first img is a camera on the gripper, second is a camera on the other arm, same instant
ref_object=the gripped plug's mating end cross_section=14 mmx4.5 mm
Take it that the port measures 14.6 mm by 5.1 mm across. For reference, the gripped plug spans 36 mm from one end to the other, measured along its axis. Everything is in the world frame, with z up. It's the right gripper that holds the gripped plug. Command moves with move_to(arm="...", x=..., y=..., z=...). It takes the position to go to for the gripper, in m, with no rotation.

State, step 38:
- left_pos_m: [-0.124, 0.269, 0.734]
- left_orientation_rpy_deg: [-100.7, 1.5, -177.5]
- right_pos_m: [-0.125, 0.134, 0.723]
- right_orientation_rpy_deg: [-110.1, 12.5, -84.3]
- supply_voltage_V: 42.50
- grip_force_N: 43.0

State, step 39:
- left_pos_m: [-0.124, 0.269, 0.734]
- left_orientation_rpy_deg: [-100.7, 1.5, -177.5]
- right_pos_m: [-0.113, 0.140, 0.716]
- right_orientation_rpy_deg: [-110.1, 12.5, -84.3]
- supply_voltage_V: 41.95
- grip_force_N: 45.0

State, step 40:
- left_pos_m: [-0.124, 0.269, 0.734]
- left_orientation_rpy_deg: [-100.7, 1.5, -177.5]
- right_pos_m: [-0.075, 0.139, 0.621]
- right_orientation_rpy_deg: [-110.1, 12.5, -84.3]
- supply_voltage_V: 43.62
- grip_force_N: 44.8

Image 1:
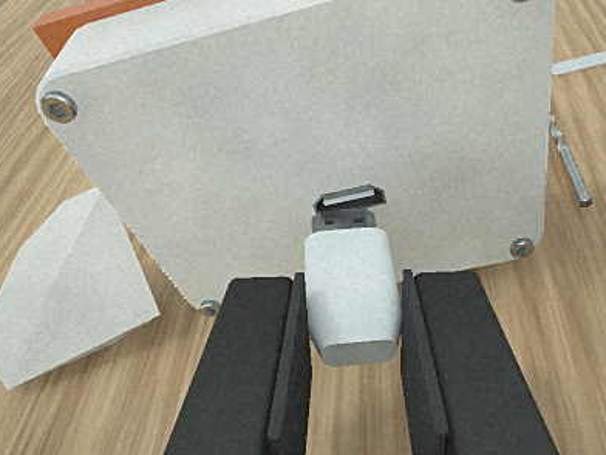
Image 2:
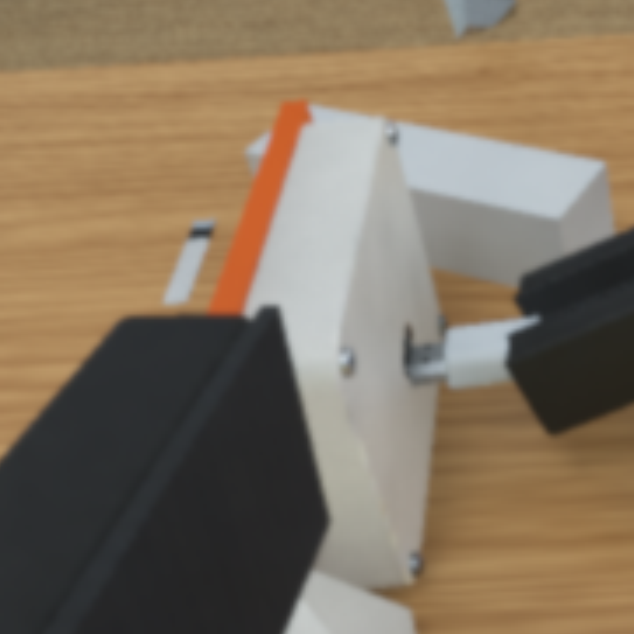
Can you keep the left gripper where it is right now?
move_to(arm="left", x=-0.124, y=0.269, z=0.734)
